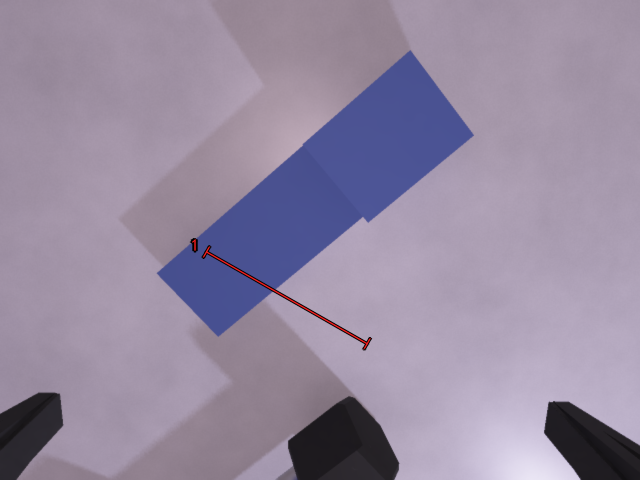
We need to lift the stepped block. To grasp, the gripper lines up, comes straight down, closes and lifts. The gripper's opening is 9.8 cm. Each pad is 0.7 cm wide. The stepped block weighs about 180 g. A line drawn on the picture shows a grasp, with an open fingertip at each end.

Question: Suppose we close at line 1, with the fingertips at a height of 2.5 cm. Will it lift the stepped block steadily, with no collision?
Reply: No
